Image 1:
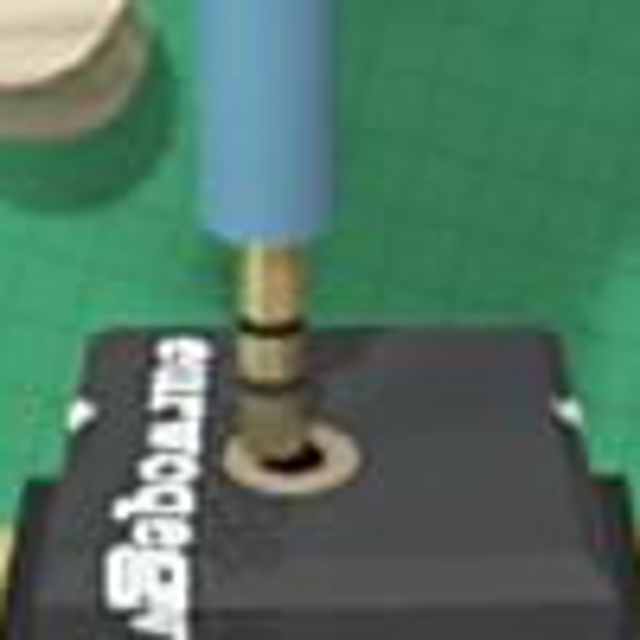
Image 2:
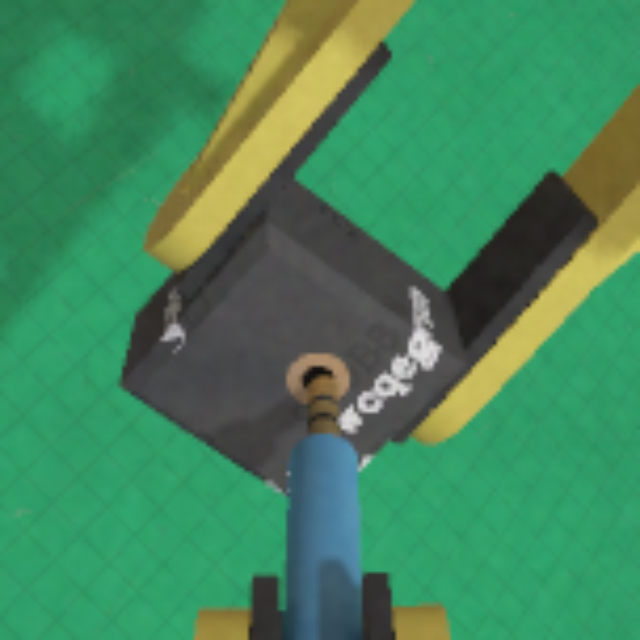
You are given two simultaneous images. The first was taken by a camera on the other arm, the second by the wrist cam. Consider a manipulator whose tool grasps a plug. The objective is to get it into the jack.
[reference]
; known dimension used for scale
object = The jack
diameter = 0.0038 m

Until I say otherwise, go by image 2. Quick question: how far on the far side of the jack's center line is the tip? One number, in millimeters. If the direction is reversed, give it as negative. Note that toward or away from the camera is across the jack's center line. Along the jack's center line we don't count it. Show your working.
Image 2: tip at (324, 387), jack at (318, 379)
Image 1: tip at (272, 449), jack at (291, 457)
Let g be the gap along the axis, d the offset away from image 2's camera, and s the offset to the right in image 2
s ≈ 0.6 mm
In image 2 it looks 0.9 mm out along the axis: 0.53 g + 0.85 d = 0.9
In image 1 it looks 0.4 mm out along the axis: 0.84 g + 0.42 d - 0.35 s = 0.4
Solving: g = 0.3 mm, d = 0.9 mm
Answer: 0.9

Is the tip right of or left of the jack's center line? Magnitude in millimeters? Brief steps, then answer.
Tip at (324, 387), jack at (318, 379)
Gap along the axis ≈ 0.4 mm
Pushed straight in, it lands at (323, 385)
Its miss has a component of 5.6 px right
Scale that way ≈ 8.87 px/mm
Offset = 5.6 / 8.87 = 0.6 mm
Answer: Right, 0.6 mm

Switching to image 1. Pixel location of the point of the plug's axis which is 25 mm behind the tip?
(266, 12)

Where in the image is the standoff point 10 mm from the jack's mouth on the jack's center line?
(288, 296)

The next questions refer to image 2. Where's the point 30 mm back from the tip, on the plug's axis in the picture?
(322, 561)

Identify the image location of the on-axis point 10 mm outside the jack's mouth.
(319, 429)

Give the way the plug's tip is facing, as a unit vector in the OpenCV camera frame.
[-0.01, -0.36, 0.93]

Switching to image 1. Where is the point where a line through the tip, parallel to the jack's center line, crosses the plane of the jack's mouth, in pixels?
(273, 455)

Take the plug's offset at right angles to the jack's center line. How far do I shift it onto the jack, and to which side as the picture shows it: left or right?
1.0 mm to the right

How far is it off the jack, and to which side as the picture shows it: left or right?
1.0 mm to the left
